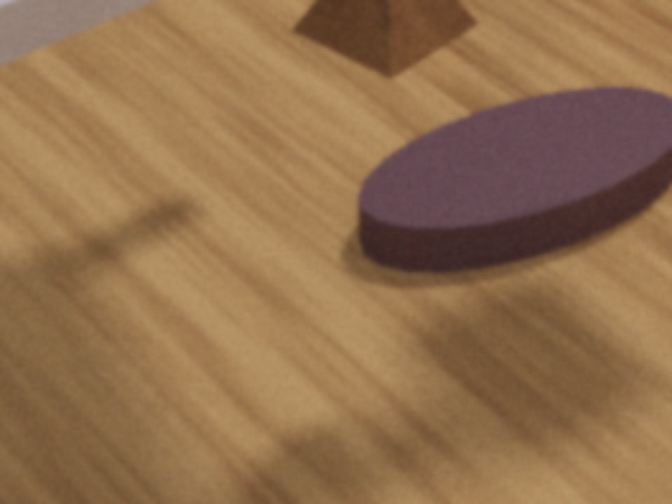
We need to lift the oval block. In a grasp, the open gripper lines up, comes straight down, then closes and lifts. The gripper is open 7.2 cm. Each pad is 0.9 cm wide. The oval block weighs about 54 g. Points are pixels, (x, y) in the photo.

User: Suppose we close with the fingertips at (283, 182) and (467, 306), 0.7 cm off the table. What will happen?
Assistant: It slips out as the fingers close.
